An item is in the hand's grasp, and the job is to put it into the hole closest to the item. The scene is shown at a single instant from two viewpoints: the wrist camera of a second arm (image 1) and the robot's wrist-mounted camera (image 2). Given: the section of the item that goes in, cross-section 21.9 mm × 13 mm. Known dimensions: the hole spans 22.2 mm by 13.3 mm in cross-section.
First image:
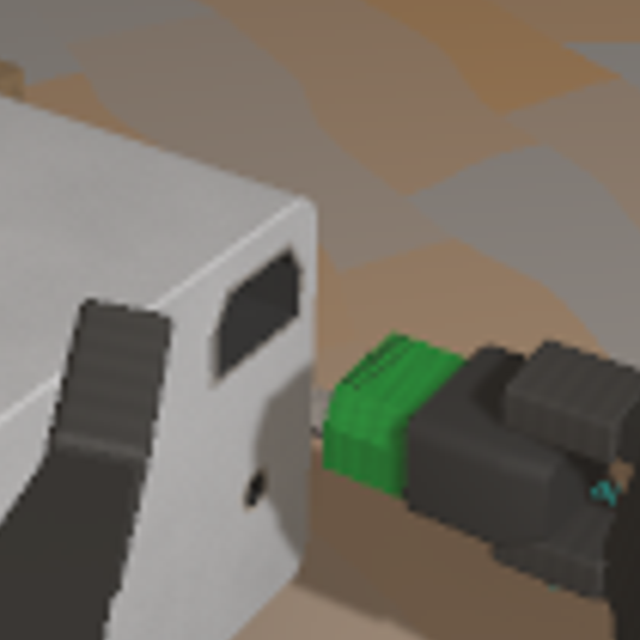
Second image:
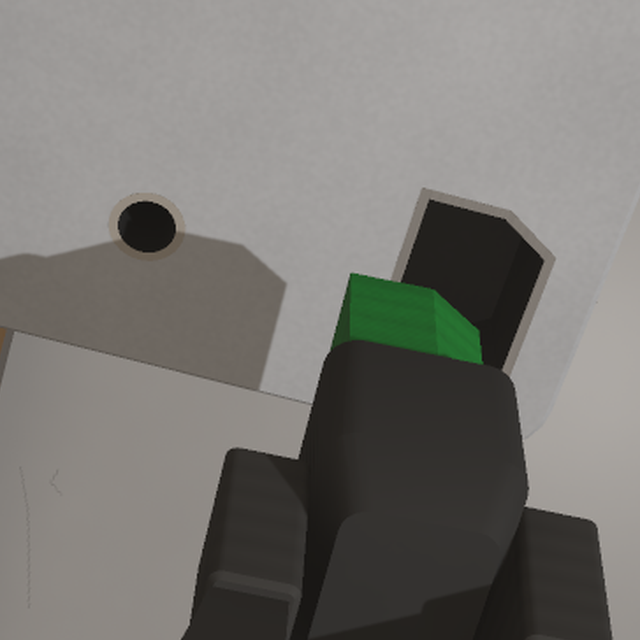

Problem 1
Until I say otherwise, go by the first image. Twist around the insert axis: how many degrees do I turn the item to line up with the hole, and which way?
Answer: 3°, clockwise

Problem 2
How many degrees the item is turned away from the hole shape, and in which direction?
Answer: 3° counterclockwise

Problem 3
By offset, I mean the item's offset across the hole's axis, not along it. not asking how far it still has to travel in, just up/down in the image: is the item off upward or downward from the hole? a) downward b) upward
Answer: a

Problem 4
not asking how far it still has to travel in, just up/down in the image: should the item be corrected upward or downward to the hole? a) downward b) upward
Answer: b

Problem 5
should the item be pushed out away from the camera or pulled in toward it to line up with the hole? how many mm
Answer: pulled in toward the camera, 4.3 mm

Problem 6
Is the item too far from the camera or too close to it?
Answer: Too far from the camera, by 4.3 mm.

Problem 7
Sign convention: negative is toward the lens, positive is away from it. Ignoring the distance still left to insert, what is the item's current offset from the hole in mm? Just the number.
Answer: 4.3
